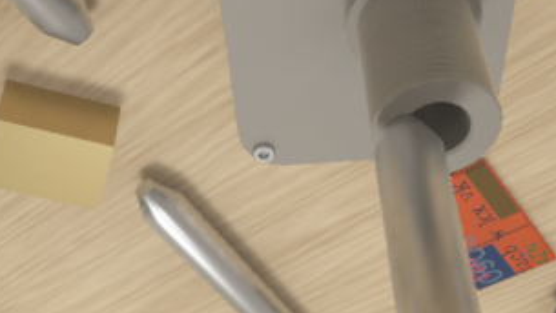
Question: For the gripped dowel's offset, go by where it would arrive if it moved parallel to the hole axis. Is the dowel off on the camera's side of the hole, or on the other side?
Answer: the camera's side

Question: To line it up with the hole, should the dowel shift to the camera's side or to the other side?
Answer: the other side

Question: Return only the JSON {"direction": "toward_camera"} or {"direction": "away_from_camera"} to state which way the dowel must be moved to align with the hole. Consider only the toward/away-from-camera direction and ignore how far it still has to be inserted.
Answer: {"direction": "away_from_camera"}

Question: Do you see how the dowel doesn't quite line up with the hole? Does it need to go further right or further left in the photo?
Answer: It needs to go further right.
